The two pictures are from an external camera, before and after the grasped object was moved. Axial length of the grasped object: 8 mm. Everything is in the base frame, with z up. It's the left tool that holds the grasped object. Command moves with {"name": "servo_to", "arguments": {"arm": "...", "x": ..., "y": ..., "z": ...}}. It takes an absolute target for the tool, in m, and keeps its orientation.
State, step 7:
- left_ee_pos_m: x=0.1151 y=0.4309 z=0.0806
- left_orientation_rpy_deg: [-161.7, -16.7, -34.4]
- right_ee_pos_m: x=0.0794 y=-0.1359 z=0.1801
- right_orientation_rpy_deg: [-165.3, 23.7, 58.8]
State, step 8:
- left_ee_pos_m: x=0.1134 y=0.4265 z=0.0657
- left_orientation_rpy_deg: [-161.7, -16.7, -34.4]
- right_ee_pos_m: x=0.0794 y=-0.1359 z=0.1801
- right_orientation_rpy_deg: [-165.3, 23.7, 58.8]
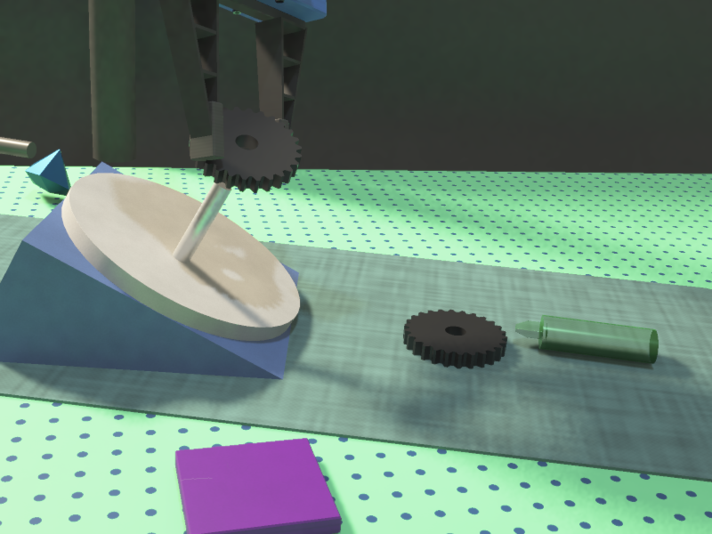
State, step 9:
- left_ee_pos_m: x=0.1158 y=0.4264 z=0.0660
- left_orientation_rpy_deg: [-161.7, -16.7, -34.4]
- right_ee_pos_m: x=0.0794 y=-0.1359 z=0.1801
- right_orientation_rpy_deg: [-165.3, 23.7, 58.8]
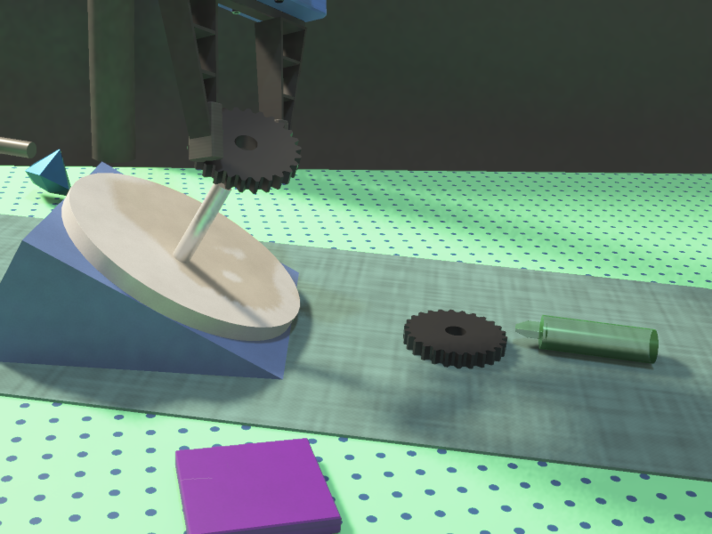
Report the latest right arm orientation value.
[-165.3, 23.7, 58.8]
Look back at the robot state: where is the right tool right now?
x=0.0794 y=-0.1359 z=0.1801
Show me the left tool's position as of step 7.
x=0.1151 y=0.4309 z=0.0806
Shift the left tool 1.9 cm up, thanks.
{"name": "servo_to", "arguments": {"arm": "left", "x": 0.1158, "y": 0.4264, "z": 0.0850}}
